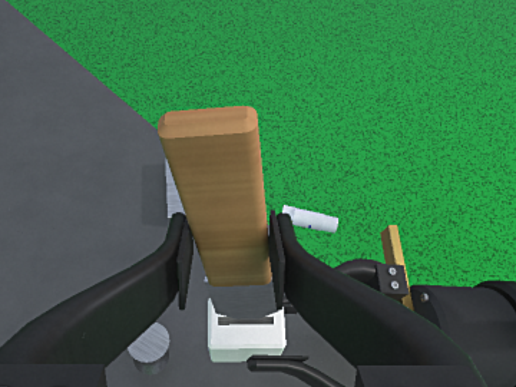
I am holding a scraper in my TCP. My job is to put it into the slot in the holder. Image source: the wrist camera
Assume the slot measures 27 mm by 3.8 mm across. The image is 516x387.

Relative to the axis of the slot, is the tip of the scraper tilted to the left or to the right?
right
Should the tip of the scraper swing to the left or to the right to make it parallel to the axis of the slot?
left
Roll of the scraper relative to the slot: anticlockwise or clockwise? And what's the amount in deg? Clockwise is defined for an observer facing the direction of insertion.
clockwise, 1°
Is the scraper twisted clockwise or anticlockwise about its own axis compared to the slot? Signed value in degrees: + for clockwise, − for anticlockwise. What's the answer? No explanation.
1
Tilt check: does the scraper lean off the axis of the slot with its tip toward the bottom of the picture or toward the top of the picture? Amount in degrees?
down, 8°
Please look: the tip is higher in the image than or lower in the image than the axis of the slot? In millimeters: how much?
lower, 6.9 mm
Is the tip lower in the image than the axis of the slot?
yes
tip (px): (248, 317)
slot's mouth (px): (245, 320)
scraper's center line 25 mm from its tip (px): (243, 292)
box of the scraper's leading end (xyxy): [237, 316, 260, 319]
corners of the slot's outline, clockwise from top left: (217, 317), (273, 316), (274, 324), (217, 325)
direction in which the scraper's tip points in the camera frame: [0.11, 0.59, 0.80]
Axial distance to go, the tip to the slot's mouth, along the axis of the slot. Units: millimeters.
Unclear when looking along the axis: about 20 to 44 mm. A side view would settle it.
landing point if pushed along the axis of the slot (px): (246, 335)
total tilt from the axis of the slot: 10°
